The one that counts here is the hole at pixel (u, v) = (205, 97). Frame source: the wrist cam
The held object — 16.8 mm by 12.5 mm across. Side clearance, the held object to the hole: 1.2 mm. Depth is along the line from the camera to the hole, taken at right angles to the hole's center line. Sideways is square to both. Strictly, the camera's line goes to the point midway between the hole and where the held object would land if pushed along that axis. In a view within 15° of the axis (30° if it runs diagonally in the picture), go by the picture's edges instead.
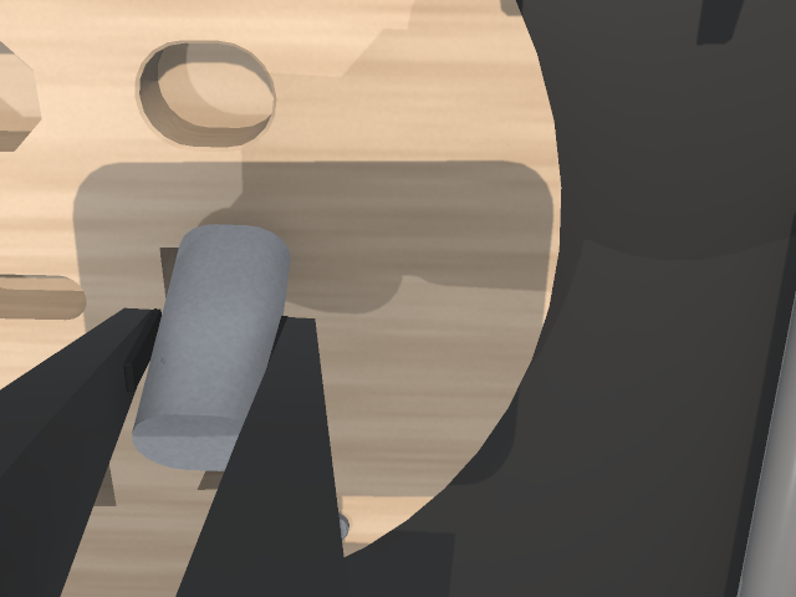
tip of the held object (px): (235, 255)
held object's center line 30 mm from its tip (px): (204, 417)
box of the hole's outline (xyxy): [138, 44, 272, 148]
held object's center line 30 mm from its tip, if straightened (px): (190, 356)
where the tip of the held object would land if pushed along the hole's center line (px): (238, 248)
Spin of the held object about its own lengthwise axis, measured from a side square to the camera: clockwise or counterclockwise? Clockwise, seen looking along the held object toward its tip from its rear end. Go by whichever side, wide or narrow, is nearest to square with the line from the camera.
counterclockwise
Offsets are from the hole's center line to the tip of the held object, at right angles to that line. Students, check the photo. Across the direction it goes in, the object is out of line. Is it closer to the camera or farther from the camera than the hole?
Farther
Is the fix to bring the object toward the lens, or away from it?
Toward the lens, 18 mm.
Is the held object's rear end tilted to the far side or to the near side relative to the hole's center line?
far side
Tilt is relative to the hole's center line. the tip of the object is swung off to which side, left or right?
left
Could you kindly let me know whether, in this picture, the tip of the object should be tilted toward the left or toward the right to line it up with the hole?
The tip should be tilted toward the right.
